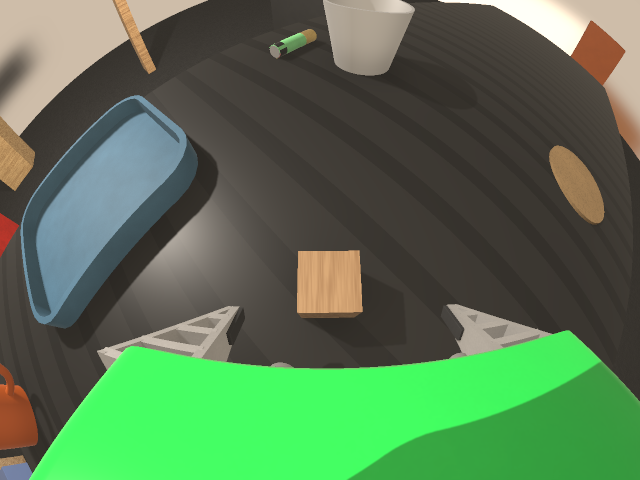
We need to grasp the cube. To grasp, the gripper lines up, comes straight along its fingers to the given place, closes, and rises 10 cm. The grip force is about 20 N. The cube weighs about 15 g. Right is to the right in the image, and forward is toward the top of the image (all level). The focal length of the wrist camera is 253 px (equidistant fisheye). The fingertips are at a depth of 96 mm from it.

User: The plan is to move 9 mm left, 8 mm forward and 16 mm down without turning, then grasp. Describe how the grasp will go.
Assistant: It's held firmly, and lifts cleanly.

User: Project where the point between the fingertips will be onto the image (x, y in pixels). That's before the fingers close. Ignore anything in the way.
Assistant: (323, 300)

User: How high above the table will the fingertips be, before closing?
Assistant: 25 mm
